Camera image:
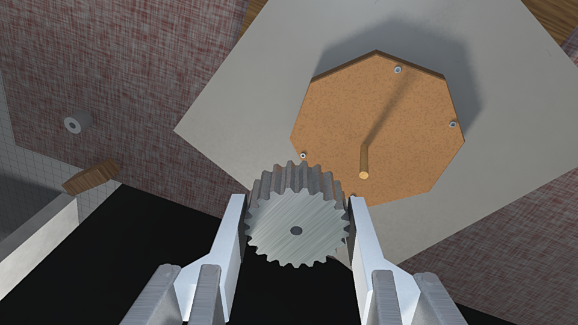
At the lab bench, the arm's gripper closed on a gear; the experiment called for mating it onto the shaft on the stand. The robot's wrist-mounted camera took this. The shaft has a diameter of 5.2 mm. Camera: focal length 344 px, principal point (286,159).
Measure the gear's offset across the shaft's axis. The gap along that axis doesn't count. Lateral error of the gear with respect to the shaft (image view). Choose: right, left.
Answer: Left

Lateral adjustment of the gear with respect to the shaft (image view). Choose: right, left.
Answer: Right

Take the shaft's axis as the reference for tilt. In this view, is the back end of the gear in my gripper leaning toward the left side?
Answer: No

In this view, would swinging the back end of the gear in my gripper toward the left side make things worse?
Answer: No

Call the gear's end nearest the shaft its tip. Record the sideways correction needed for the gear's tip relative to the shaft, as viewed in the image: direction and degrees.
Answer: Right, 9.1°

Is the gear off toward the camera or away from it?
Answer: toward

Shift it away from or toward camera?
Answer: Away
